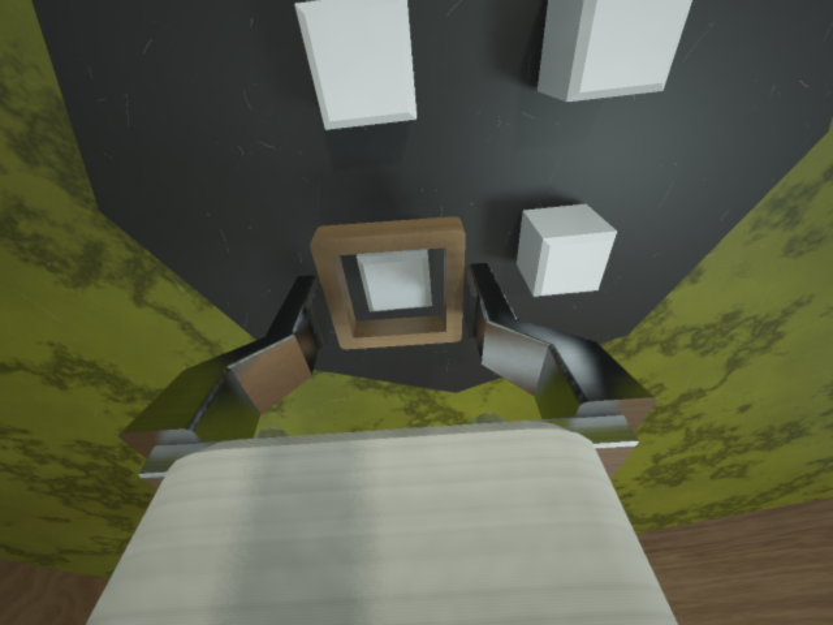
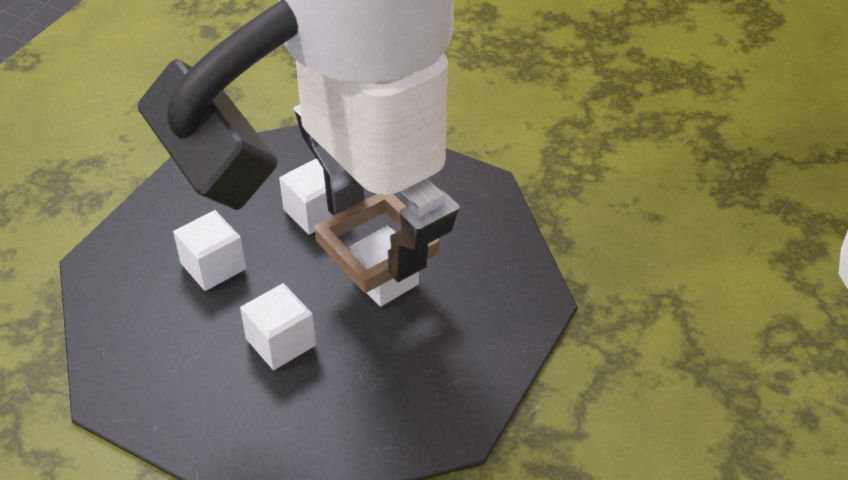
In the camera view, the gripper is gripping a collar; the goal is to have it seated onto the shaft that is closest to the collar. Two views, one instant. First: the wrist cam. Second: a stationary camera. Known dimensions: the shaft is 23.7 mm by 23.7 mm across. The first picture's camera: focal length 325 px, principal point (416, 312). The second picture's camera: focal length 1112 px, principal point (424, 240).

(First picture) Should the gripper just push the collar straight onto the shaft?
Not yet. Shift the collar 3.9 mm to the far side. Then slide it straight on.
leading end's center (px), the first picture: (395, 281)
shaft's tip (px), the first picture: (396, 286)
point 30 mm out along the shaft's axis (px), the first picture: (395, 348)
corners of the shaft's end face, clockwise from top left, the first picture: (363, 265), (422, 259), (426, 305), (373, 310)
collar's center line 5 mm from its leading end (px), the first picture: (395, 290)
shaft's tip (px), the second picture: (384, 246)
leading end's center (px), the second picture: (377, 246)
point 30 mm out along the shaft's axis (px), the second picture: (382, 201)
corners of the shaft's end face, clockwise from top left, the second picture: (355, 244), (388, 225), (412, 248), (379, 267)
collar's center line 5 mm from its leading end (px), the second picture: (376, 238)
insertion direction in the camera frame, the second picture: [0.00, 0.69, 0.73]
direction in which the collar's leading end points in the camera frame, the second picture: [0.00, 0.69, 0.73]
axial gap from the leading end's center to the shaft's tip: 2.8 mm
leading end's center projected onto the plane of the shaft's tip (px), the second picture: (377, 250)
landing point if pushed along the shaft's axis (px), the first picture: (395, 277)

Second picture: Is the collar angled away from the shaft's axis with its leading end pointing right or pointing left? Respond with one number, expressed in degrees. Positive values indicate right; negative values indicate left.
0
